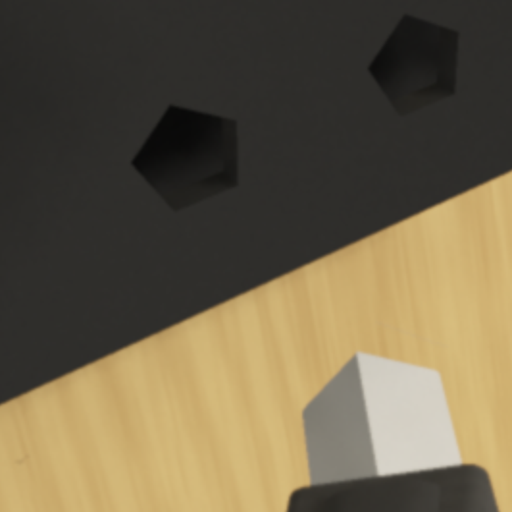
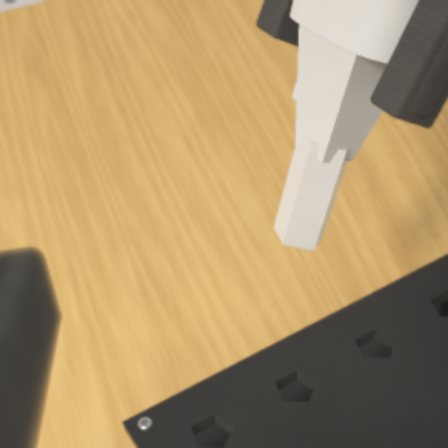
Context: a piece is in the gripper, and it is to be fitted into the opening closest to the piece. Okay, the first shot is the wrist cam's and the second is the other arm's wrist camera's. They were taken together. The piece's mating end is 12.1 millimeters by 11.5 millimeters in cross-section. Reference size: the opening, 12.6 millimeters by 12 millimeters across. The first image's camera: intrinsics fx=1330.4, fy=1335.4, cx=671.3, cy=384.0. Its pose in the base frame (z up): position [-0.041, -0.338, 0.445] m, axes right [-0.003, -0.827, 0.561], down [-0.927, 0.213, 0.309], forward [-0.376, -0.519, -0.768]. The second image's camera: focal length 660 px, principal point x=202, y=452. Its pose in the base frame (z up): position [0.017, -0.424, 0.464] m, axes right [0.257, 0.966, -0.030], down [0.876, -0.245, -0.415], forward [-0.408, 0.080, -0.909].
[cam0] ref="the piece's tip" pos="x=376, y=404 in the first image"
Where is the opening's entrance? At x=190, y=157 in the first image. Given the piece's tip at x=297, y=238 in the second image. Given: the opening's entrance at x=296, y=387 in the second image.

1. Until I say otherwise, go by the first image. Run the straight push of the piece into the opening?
No. Tilt the piece's rear end 19.8° to the right and 4.4° toward the top of the picture, pivoting on its tip. Move the piece 0.2 cm to the right and 0.4 cm toward the top of the picture. Then slide it straight in.
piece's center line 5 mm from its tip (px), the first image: x=382, y=440
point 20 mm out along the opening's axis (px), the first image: x=259, y=224
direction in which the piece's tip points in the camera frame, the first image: [-0.28, -0.60, 0.75]
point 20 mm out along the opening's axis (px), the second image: x=296, y=341
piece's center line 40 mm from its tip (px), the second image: x=353, y=50
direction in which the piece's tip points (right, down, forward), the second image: [-0.18, 0.69, 0.70]
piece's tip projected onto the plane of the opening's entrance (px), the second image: x=297, y=375
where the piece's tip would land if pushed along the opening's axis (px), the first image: x=176, y=195
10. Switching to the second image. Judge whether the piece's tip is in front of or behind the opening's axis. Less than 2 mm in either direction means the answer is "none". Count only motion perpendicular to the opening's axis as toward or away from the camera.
behind
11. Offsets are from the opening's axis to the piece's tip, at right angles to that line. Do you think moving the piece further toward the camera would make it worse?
No
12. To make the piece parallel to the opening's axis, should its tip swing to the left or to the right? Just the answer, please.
right
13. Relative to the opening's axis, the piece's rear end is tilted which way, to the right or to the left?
right
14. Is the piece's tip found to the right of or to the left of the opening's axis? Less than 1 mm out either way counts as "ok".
ok
